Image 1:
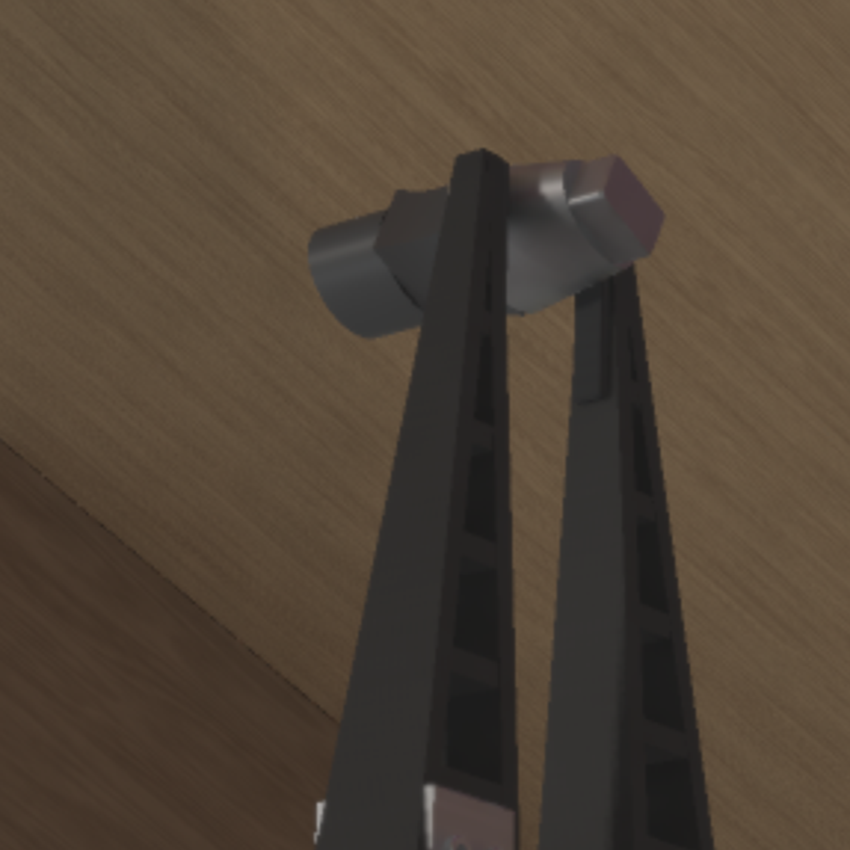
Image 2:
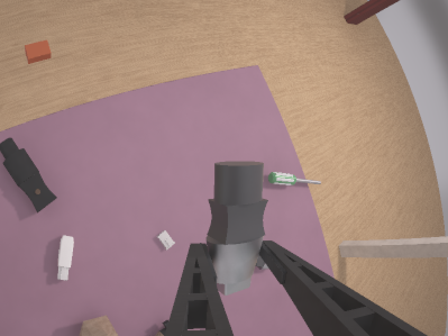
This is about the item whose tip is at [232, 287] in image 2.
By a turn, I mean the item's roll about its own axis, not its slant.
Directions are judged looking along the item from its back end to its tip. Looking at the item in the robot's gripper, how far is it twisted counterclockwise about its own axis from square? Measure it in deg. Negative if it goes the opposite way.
24.7

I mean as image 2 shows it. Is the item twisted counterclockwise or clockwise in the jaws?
Counterclockwise

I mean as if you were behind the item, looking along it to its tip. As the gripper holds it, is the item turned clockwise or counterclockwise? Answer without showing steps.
Counterclockwise

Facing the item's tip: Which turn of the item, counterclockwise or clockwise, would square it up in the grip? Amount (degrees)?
Counterclockwise, 24.7°
